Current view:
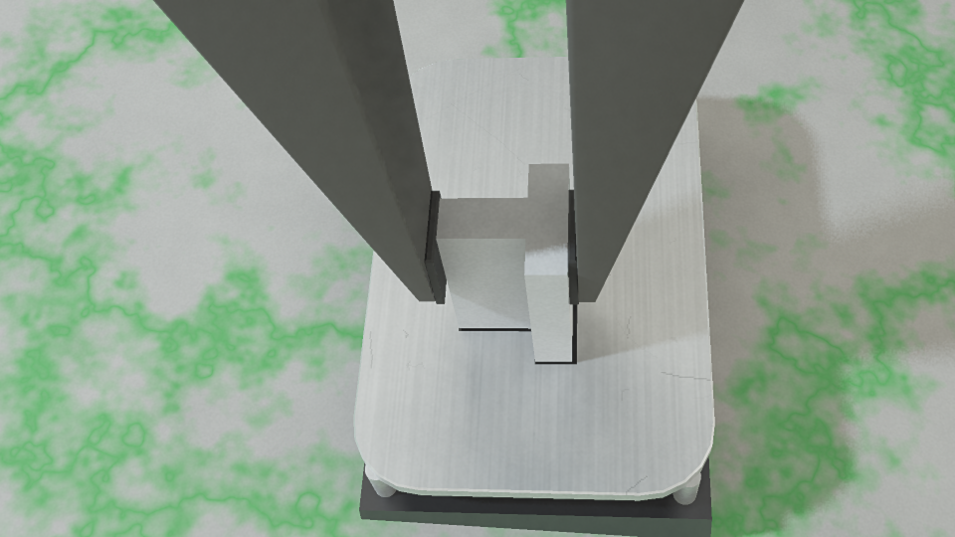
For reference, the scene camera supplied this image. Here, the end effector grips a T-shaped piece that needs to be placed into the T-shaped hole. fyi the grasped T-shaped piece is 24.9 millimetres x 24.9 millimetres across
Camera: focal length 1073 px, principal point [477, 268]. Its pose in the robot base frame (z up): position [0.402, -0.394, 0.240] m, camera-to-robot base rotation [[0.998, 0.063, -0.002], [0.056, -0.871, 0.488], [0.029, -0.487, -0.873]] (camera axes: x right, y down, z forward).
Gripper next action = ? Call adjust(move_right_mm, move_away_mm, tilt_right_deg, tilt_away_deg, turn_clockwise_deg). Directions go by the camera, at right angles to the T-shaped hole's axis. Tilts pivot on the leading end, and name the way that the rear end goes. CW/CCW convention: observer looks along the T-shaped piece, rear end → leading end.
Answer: adjust(0.5, 0.4, 0, 0, 0)
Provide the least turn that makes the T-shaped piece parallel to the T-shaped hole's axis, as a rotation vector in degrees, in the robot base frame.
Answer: [0, 0, 0]
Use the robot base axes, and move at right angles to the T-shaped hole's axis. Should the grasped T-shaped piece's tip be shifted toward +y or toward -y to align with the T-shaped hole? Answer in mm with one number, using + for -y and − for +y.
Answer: -0.4
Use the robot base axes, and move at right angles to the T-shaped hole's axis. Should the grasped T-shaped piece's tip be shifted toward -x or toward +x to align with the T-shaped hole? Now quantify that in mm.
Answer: 0.4 mm +x
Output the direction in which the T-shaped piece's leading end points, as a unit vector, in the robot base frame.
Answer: [0.13, 0.00, -0.99]
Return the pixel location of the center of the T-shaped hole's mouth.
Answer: [518, 310]
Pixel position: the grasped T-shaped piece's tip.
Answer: [516, 309]
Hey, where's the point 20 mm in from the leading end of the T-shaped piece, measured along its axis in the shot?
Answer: [509, 265]
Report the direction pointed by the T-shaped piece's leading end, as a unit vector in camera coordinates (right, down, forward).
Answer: [0.10, 0.49, 0.87]
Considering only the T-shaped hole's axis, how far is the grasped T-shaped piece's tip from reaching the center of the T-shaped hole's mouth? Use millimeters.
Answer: 1.1 mm
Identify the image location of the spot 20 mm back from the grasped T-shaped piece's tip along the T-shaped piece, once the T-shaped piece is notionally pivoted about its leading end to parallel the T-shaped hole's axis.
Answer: [509, 265]
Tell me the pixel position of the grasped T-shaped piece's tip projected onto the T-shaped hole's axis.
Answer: [518, 307]
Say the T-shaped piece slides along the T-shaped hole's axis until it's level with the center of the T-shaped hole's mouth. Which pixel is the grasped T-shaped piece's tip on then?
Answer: [516, 312]
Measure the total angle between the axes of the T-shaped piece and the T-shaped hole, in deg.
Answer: 0
